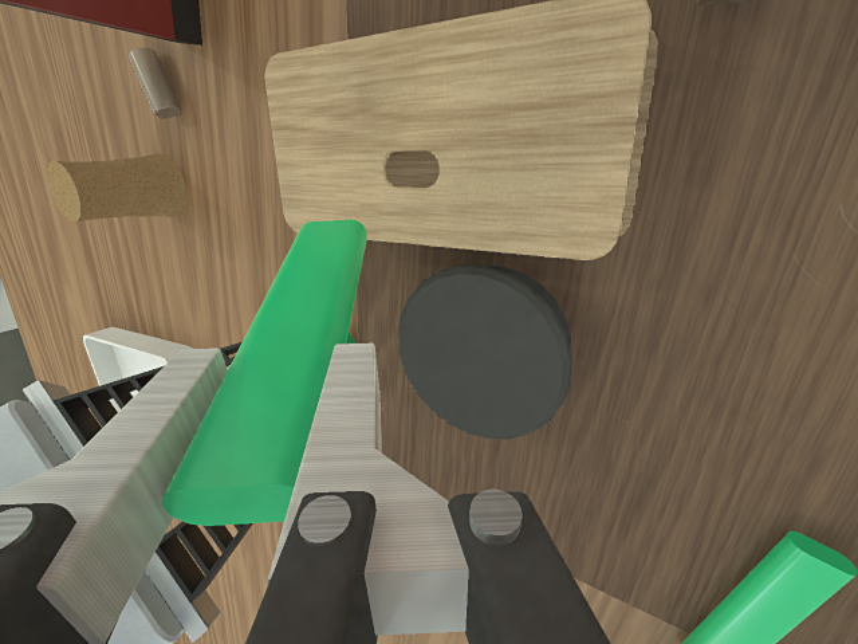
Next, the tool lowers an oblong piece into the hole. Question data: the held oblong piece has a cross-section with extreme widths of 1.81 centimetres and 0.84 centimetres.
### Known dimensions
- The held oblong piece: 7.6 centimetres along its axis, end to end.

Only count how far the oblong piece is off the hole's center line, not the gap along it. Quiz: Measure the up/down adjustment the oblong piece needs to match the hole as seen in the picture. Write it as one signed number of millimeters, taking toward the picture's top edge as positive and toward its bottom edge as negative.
+14.9 mm

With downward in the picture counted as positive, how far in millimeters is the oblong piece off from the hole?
+14.9 mm

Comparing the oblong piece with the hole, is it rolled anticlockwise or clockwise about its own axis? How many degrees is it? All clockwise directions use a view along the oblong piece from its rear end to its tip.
clockwise, 2°

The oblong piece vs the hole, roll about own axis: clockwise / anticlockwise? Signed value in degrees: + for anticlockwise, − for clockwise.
-2

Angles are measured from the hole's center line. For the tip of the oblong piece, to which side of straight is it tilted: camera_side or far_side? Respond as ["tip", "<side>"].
["tip", "far_side"]

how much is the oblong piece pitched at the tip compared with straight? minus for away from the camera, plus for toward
-29°

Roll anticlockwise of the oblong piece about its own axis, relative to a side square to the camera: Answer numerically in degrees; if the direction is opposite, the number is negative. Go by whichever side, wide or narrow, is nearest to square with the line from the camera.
28

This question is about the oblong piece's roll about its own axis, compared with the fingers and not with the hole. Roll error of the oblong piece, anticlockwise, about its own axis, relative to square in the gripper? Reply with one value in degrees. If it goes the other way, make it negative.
2

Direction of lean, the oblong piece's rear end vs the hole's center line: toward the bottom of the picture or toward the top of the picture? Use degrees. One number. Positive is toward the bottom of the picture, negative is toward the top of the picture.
20

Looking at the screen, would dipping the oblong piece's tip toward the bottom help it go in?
Yes

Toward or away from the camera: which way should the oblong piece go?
Toward the camera

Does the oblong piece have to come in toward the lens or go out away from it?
in
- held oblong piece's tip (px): (333, 235)
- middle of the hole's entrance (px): (409, 169)
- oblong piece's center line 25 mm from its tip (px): (316, 284)
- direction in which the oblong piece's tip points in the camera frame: [-0.03, -0.60, 0.80]
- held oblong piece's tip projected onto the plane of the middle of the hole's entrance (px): (399, 220)
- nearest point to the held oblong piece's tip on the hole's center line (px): (341, 172)
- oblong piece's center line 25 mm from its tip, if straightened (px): (255, 252)
